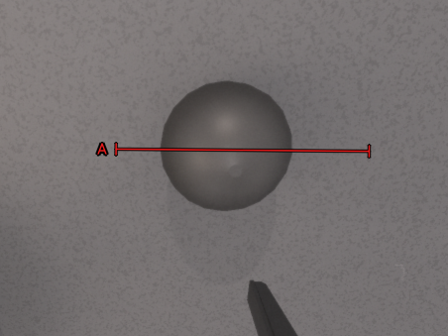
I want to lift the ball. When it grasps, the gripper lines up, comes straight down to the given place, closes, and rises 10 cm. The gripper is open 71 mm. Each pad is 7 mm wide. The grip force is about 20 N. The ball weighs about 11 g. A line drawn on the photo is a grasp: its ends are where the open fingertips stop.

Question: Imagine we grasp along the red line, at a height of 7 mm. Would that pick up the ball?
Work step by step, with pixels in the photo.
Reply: Open fingertips: [116, 149] and [369, 151]
Way in: clear.
The fingers overlap it by 26 mm from their tips.
Width at the pads: 32 mm
Once gripped, the pads press on it about 10° from head-on.
Weight: about 11 g
Center of mass: [224, 147], 4 mm horizontally from the middle of where it's gripped
The pads can hold that.
Answer: Yes
